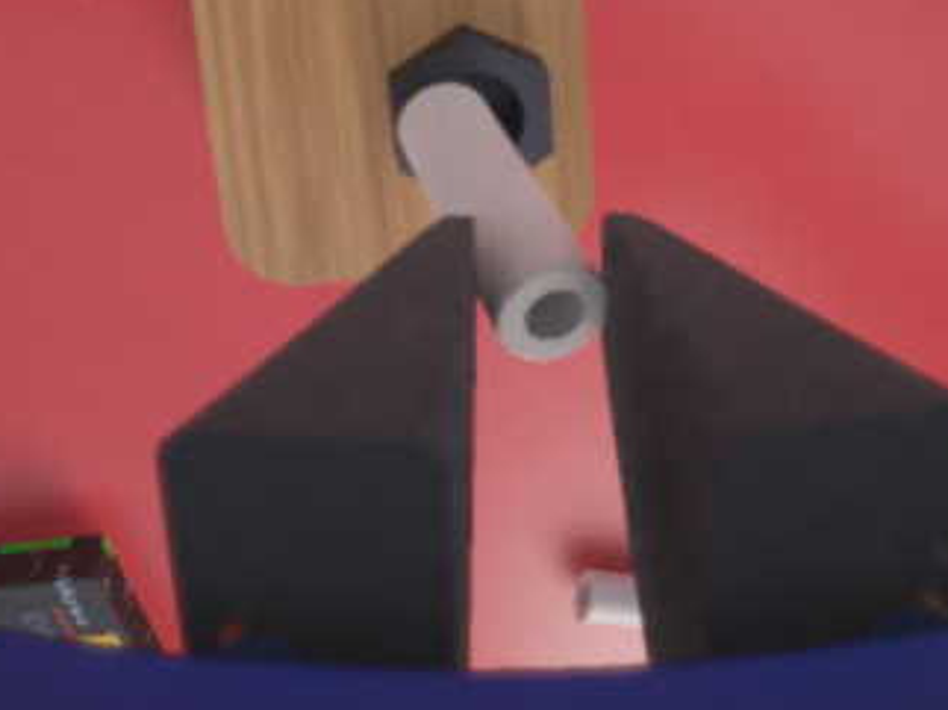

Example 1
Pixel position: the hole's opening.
[473, 121]

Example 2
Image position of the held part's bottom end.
[443, 125]

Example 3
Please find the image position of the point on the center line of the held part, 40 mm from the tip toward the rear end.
[531, 276]

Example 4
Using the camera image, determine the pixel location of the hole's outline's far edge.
[488, 166]

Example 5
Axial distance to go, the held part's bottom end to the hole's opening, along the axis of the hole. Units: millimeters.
1.4 mm

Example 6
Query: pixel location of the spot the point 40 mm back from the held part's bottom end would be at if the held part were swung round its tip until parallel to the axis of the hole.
[481, 249]

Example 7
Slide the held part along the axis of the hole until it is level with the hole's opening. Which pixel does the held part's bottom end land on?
[442, 121]

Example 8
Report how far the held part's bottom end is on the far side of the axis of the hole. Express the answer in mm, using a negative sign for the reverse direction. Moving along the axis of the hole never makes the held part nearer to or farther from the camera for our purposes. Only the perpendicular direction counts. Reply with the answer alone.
-1.4

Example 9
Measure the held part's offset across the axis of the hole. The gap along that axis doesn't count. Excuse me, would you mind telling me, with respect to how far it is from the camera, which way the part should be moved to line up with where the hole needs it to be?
Farther from the camera

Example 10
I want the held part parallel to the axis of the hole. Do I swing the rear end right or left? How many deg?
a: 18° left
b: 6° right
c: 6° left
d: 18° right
c

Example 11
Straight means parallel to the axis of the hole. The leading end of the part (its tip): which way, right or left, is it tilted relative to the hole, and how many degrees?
Left, 6°

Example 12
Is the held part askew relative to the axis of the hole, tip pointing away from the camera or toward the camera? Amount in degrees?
toward, 9°

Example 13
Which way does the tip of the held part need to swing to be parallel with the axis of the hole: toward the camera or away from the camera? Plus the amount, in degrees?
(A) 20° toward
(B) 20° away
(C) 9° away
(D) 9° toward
C

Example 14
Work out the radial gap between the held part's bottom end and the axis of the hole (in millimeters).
4.5 mm
